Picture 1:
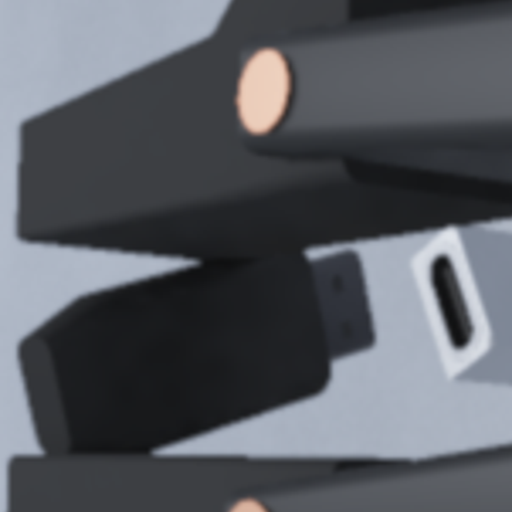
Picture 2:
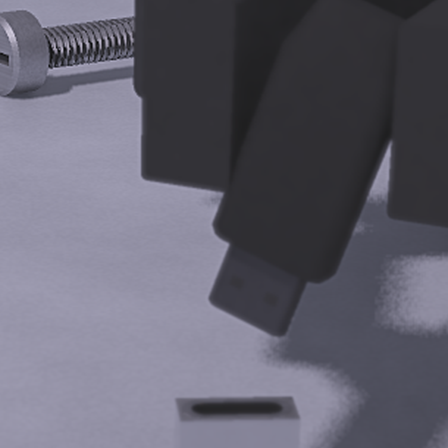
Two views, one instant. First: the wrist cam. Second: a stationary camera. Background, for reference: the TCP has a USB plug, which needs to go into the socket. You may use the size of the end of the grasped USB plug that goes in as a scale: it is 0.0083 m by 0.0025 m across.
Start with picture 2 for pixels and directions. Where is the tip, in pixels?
(246, 318)
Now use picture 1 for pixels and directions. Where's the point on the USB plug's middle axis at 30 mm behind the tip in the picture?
(67, 389)
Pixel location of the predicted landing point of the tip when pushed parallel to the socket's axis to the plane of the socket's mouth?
(449, 309)
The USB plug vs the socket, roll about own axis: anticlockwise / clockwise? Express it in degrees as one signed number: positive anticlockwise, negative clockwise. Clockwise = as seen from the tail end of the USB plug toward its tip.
-28
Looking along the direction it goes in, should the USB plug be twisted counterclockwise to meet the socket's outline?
Yes.
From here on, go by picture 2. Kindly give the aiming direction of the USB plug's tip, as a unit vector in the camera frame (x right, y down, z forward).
[-0.36, 0.87, 0.33]
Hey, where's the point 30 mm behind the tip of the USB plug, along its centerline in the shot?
(361, 31)
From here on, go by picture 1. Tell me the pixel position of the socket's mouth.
(451, 301)
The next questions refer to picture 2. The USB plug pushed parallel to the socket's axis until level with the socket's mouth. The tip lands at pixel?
(242, 410)
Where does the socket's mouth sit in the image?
(237, 408)
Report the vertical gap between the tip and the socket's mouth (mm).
9 mm
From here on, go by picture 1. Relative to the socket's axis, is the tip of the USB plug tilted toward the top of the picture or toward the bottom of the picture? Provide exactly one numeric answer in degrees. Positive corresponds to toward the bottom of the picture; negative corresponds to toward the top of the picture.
-17
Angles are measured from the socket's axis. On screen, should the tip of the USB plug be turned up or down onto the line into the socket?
down
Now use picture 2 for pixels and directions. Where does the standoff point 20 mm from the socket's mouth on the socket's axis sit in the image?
(244, 211)
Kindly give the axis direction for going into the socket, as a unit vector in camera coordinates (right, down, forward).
[-0.05, 0.94, 0.33]
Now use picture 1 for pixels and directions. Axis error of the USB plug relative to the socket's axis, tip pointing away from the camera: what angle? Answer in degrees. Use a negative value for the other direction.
+7
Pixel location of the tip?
(360, 298)
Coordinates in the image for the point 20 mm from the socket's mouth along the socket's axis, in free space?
(256, 277)
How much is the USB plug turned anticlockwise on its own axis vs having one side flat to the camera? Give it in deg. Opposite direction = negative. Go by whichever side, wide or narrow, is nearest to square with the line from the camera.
-8
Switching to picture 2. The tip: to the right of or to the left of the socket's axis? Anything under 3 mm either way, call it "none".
none
